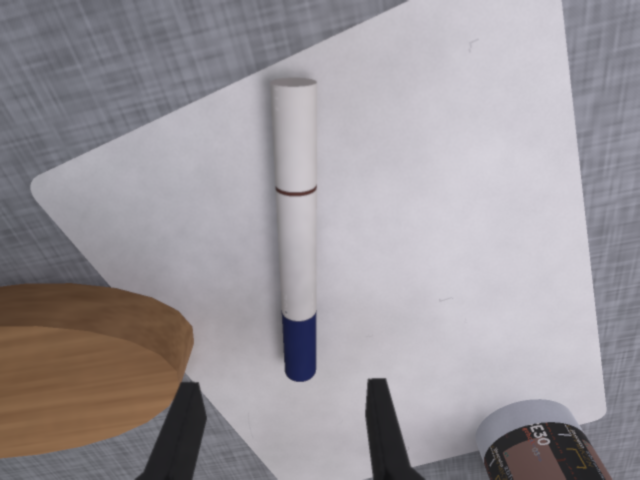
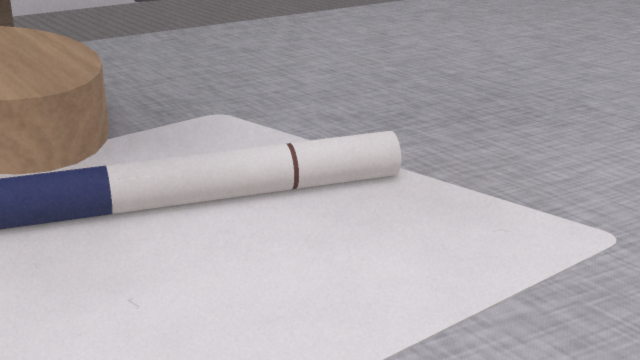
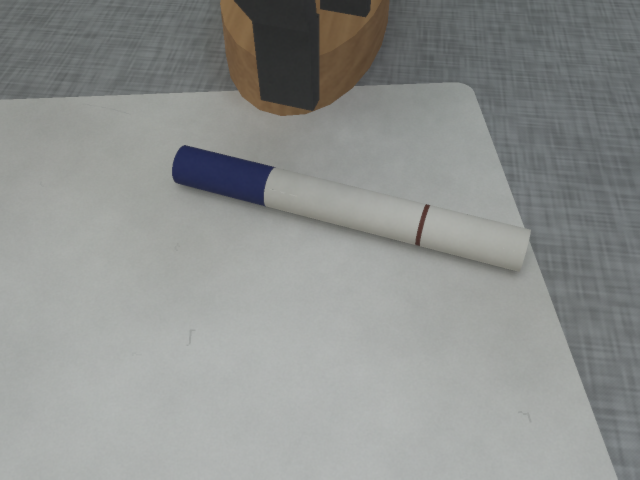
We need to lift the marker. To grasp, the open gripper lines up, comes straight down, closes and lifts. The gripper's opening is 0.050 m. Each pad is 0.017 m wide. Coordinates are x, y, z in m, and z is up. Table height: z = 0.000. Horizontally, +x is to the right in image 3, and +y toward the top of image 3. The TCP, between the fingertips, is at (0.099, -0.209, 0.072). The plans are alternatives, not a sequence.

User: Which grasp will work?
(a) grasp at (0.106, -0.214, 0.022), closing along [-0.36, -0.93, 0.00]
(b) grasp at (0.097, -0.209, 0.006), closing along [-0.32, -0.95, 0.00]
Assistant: (b)

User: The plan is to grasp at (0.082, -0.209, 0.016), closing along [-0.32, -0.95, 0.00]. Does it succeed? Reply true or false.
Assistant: false

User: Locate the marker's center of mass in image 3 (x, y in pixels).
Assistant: (342, 204)

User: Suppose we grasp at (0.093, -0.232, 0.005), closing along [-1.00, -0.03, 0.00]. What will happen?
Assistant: A finger hits the marker on the way in.

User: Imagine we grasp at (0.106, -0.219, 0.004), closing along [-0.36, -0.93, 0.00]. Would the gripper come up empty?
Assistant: No.

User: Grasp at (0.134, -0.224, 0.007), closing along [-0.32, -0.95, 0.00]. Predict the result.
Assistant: It's held firmly, and lifts cleanly.

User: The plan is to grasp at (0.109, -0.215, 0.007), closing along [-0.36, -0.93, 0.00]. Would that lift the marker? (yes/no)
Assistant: yes
